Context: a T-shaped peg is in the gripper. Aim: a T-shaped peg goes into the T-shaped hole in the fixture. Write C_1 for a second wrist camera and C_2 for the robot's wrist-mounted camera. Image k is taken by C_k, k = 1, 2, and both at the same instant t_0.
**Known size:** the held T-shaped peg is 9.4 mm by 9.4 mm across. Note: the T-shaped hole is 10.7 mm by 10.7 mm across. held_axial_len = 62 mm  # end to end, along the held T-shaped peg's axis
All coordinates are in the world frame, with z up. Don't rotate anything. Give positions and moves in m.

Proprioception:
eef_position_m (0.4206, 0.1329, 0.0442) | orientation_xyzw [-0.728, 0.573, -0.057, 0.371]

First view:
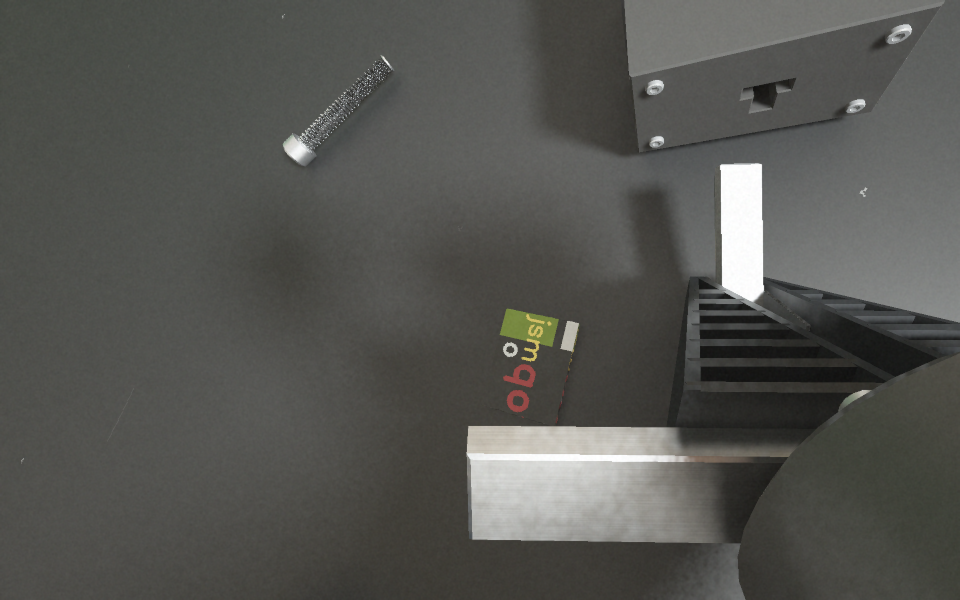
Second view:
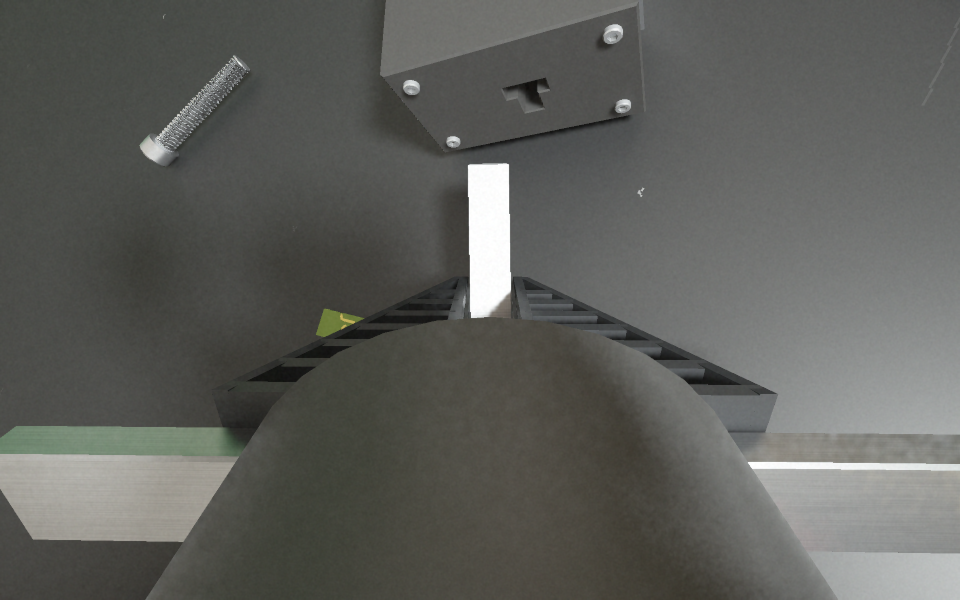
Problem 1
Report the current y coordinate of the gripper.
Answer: 0.1329
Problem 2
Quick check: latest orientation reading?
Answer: [-0.728, 0.573, -0.057, 0.371]
